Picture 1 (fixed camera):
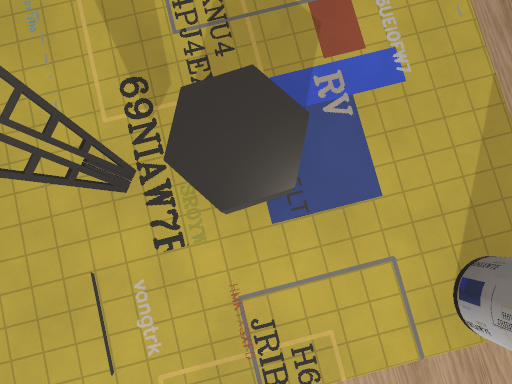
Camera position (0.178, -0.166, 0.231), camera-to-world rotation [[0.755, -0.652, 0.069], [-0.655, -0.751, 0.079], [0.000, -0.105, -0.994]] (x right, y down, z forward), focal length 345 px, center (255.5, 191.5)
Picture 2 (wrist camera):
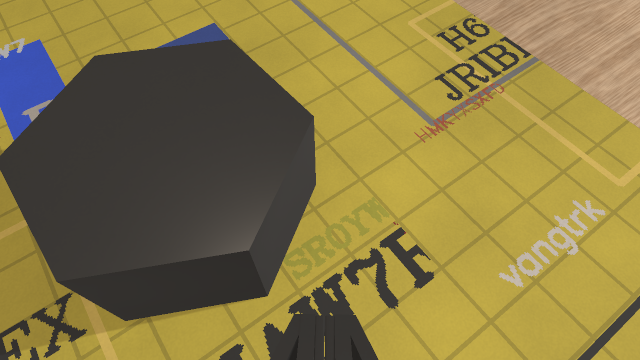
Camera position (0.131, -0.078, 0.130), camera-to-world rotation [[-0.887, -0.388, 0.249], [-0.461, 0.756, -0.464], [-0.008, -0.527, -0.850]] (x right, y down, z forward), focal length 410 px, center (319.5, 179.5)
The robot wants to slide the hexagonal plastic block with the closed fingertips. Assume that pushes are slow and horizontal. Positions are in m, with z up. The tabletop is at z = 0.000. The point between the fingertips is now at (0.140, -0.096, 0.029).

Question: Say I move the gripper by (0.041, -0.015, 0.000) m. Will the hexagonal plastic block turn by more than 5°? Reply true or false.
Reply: false

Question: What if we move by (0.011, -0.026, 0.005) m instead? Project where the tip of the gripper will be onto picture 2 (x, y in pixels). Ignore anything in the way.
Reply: (332, 215)
